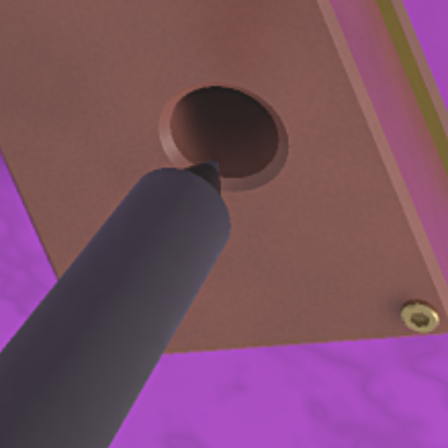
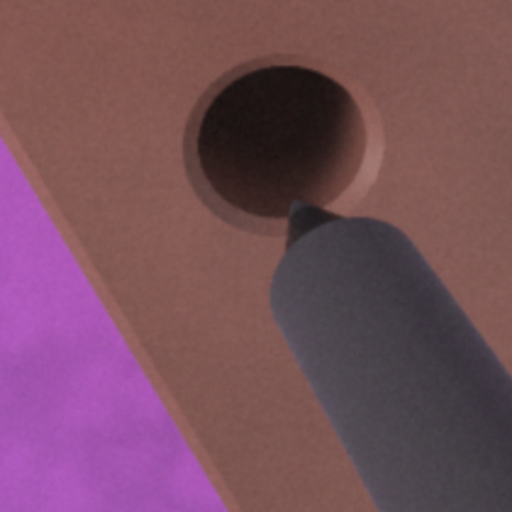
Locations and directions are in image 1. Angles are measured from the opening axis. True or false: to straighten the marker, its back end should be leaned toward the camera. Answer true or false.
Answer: false
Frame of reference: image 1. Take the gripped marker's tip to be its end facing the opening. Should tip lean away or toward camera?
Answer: toward
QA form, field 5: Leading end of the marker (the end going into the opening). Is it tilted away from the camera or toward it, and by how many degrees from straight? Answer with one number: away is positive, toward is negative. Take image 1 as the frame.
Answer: 6°
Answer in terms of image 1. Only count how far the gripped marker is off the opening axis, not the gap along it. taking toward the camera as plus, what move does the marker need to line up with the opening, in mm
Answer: -3.0 mm
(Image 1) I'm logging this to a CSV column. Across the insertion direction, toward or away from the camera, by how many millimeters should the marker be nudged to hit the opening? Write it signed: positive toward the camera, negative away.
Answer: -3.0
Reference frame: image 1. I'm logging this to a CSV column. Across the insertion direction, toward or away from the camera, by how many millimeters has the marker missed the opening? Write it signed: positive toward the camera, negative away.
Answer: 3.0
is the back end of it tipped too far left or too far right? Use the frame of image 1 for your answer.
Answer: left
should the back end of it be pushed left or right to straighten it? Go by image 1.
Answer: right
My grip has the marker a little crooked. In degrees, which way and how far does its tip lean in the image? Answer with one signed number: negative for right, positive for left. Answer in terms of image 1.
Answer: -8°
